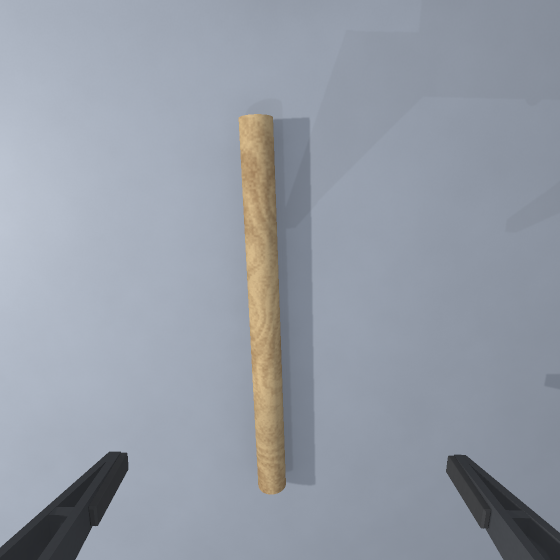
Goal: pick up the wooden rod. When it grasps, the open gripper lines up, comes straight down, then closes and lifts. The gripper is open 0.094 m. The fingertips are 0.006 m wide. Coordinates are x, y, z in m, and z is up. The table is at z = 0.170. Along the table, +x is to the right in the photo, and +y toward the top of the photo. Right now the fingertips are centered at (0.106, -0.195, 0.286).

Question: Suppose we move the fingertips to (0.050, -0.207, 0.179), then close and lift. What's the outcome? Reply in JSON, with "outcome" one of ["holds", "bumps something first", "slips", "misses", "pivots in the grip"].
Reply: {"outcome": "bumps something first"}

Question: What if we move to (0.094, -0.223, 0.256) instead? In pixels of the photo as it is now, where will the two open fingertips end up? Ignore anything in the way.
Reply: (132, 470) and (373, 472)

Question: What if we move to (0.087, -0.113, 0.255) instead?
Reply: (83, 174) and (369, 180)

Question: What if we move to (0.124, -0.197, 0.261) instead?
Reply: (205, 416) and (463, 418)

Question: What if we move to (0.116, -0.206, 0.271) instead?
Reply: (178, 456) and (453, 458)
